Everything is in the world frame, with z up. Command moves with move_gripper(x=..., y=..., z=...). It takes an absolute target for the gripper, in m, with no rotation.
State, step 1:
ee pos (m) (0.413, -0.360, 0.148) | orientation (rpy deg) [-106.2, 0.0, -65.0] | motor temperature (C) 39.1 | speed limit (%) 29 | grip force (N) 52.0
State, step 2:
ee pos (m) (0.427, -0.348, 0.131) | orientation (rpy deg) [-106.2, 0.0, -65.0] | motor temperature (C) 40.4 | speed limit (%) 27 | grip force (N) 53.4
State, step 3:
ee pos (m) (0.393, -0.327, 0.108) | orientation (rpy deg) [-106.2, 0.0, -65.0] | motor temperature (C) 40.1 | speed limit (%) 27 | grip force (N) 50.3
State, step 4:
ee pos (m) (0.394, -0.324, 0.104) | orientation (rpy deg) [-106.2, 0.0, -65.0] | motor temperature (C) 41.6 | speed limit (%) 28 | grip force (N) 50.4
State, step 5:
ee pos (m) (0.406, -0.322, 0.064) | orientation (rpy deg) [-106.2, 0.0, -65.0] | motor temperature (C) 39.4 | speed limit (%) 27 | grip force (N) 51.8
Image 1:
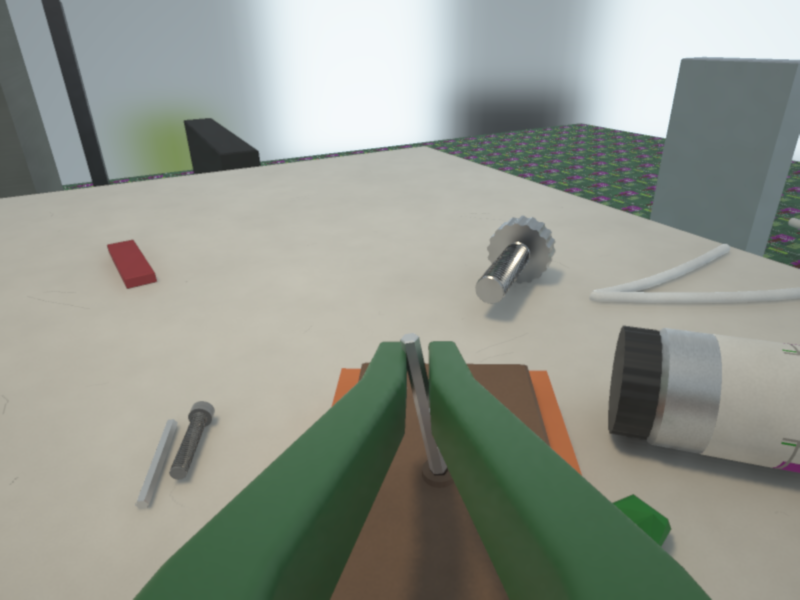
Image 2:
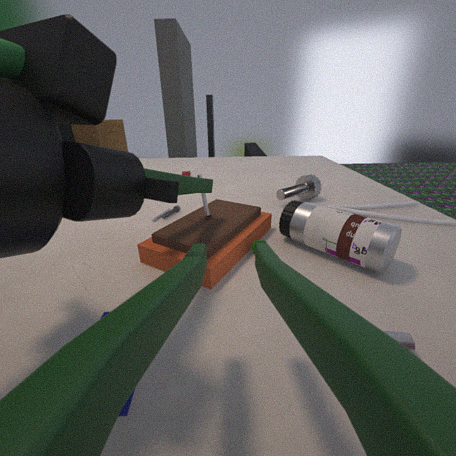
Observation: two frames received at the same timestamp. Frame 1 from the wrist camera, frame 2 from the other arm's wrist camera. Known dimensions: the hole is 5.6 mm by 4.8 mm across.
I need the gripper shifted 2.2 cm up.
move_gripper(x=0.406, y=-0.322, z=0.086)
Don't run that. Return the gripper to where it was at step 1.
move_gripper(x=0.413, y=-0.360, z=0.148)
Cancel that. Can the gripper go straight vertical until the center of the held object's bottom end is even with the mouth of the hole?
move_gripper(x=0.406, y=-0.322, z=0.062)
